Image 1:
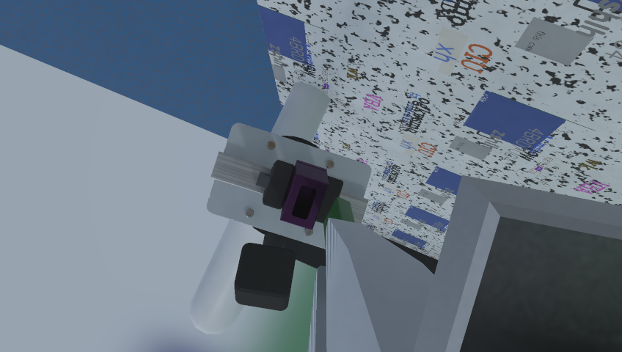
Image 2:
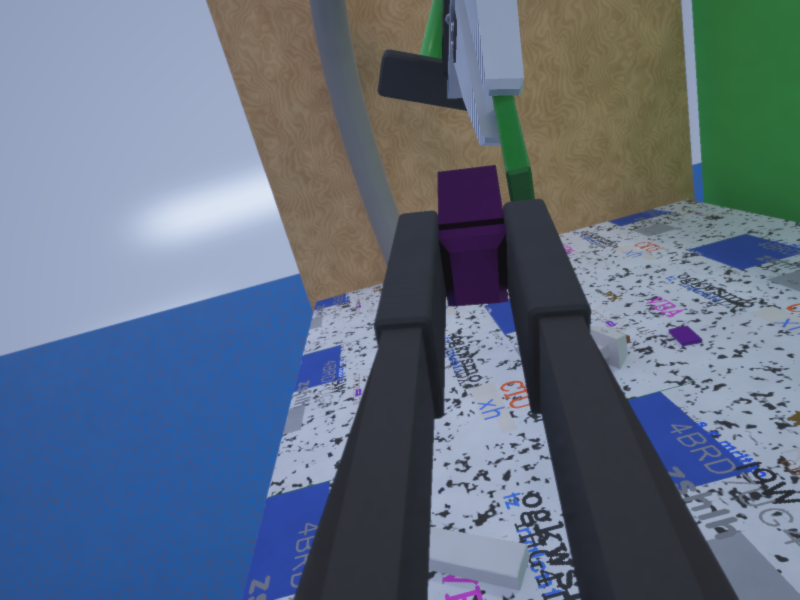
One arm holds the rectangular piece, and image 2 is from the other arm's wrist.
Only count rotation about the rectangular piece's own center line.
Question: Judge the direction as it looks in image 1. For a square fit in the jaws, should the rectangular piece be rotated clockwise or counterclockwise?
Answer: Counterclockwise

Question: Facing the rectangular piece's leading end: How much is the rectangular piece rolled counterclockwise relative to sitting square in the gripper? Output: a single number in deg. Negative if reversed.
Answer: 14

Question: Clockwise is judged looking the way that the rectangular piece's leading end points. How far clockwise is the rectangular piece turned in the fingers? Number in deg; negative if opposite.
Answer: 14

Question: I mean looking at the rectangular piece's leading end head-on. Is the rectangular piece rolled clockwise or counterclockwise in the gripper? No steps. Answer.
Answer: Counterclockwise

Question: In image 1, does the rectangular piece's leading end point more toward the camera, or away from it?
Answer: Away
